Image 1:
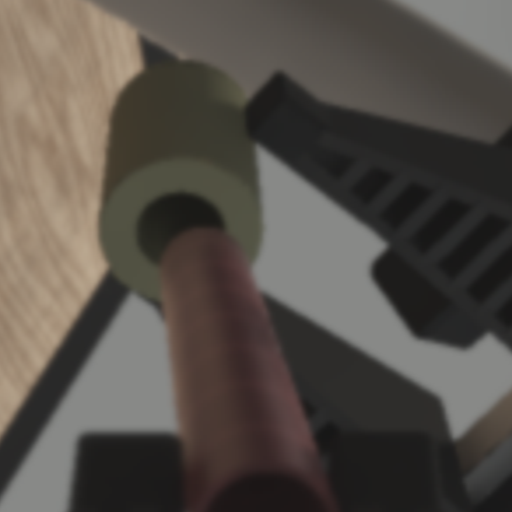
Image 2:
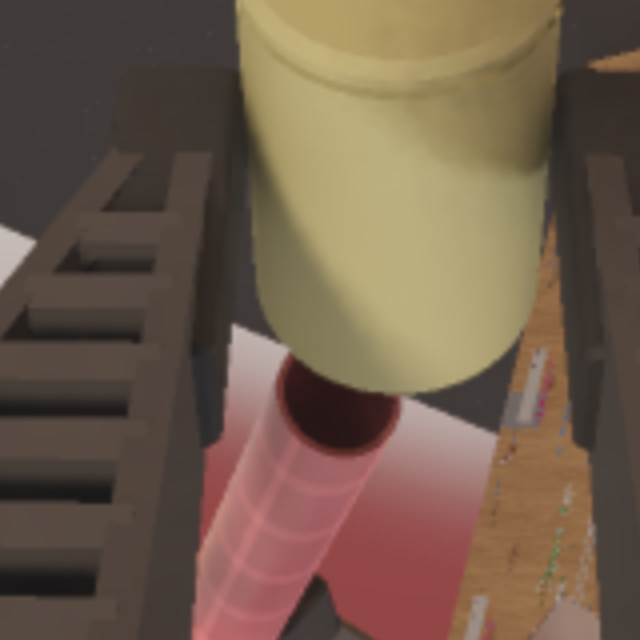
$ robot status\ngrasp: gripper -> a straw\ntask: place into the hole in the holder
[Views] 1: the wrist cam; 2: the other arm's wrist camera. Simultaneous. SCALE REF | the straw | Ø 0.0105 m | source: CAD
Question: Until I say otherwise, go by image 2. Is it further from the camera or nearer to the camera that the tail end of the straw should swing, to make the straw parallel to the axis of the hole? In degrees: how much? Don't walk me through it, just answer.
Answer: nearer, 8°

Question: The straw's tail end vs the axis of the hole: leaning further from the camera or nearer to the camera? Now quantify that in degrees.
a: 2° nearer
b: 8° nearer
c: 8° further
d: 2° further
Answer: c

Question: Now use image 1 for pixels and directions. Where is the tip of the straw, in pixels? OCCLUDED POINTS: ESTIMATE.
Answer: (204, 271)

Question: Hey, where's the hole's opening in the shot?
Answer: (180, 232)

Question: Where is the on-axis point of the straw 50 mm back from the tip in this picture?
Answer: (238, 415)

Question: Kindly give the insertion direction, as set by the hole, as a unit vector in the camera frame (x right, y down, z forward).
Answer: [-0.04, -0.42, 0.91]

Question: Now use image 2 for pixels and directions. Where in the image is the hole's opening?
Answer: (396, 270)

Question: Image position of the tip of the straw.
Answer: (339, 393)

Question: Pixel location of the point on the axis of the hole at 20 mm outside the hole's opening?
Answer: (395, 420)

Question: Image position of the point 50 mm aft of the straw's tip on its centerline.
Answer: (233, 607)

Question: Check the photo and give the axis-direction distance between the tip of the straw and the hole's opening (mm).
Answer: 16.3 mm

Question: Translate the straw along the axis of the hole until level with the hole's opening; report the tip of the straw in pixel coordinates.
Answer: (336, 269)

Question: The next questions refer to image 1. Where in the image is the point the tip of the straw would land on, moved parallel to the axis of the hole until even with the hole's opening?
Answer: (203, 207)

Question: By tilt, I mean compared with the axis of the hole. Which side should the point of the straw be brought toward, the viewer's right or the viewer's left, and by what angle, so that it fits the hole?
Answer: The viewer's right, 3°
